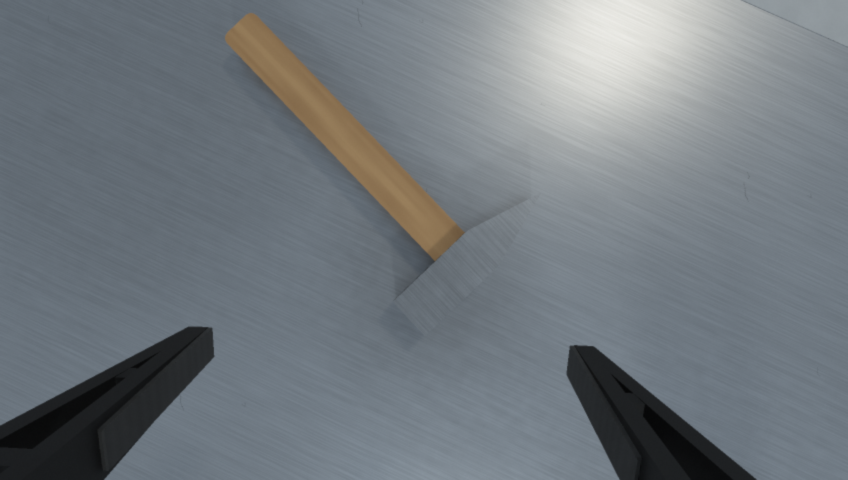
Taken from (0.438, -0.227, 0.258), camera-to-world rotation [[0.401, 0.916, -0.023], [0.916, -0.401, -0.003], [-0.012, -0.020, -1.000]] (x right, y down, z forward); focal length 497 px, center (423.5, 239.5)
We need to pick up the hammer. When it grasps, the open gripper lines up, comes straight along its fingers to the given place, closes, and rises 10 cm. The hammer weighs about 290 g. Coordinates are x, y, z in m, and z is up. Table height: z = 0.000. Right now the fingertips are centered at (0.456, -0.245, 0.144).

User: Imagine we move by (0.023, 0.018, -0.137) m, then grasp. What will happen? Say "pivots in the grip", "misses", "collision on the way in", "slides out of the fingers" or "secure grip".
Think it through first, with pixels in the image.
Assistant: Open fingertips: (381, 319) and (542, 327)
Their height above the table: 0.007 m
Way in: clear.
The fingers overlap it by 0.016 m from their tips.
They meet a corner or a slope.
That's too steep for friction to hold.
Answer: slides out of the fingers
